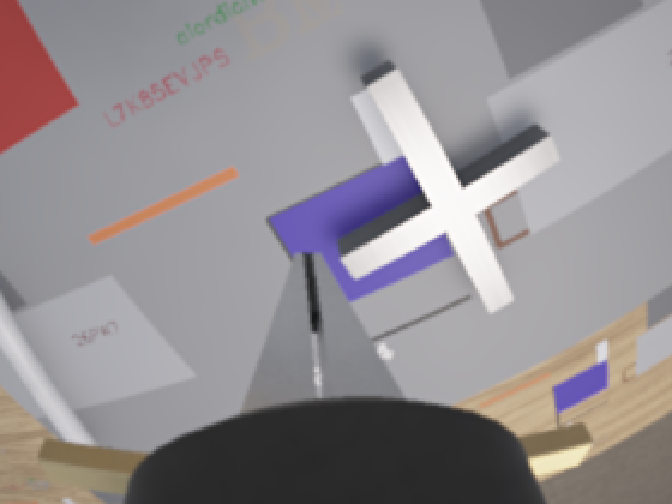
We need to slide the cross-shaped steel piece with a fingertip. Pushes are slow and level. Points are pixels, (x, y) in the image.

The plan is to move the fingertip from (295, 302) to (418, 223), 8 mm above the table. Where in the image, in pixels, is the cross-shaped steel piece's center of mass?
(449, 202)

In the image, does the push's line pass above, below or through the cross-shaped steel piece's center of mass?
Through it

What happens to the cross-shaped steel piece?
It slides along with almost no turn.
